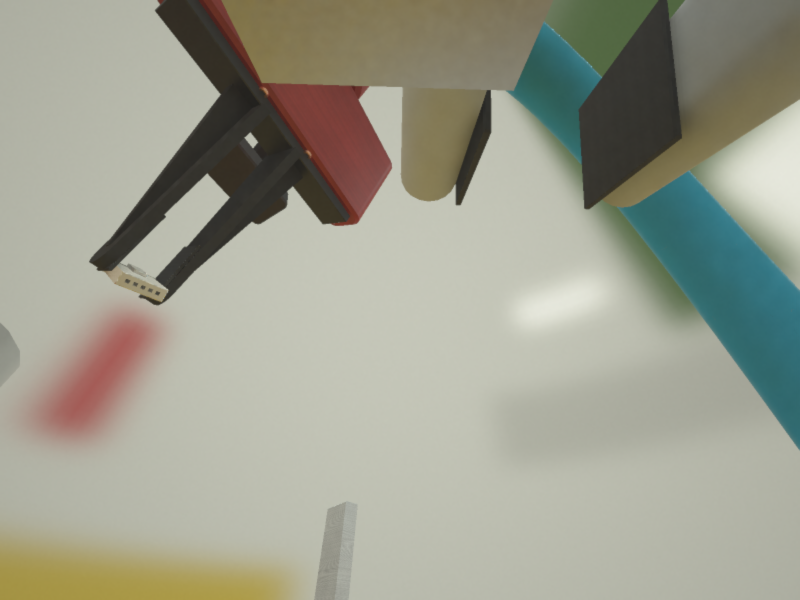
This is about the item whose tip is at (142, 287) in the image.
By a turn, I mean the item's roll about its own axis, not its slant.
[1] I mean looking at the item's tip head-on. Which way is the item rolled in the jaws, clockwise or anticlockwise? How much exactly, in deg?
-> 13.4° anticlockwise
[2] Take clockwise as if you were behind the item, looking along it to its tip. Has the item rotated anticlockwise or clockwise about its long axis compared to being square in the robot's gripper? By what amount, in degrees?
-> 13.4° clockwise
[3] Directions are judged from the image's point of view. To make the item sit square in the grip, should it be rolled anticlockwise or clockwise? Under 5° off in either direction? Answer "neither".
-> Clockwise
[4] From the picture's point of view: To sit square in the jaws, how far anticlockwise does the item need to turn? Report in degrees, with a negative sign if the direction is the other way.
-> -13.4
